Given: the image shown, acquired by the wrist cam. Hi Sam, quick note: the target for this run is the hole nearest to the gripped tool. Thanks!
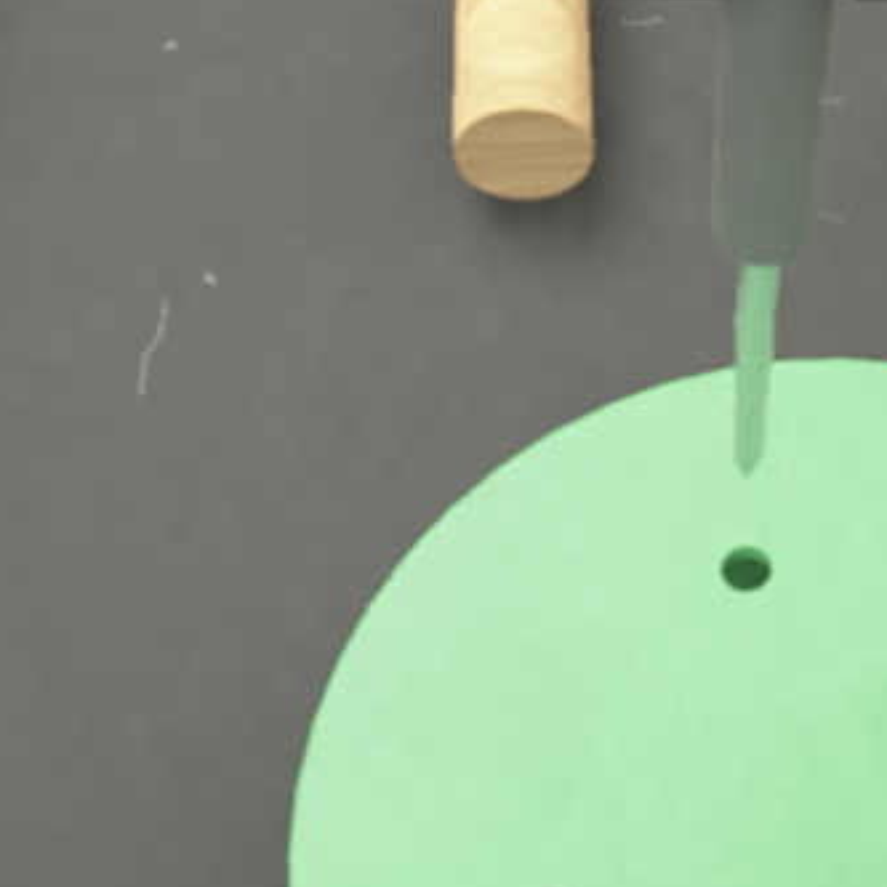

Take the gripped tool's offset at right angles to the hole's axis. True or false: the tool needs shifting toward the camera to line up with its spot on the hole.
False
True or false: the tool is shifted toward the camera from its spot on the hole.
True
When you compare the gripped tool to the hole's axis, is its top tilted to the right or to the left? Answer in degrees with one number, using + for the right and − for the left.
+3
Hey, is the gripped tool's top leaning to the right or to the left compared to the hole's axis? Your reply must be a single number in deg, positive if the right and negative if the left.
+3
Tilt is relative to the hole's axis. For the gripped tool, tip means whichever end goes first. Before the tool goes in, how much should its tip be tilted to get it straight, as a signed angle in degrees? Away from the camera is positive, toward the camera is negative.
-2°
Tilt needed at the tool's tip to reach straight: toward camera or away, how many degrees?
Toward, 2°
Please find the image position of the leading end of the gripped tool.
x=745, y=477
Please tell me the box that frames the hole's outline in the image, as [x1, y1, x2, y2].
[719, 545, 772, 592]
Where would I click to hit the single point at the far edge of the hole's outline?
x=745, y=545
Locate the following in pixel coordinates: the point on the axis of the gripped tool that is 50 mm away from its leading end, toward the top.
x=769, y=104
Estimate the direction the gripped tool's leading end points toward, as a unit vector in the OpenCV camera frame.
[-0.06, 0.56, 0.82]
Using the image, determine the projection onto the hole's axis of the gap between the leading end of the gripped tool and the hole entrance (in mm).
20.7 mm
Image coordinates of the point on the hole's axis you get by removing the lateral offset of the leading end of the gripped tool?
x=741, y=454
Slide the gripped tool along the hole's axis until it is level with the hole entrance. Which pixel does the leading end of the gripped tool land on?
x=750, y=591
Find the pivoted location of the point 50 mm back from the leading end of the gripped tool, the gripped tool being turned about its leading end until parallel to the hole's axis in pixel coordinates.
x=732, y=88
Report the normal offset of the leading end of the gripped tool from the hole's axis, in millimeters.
2.5 mm
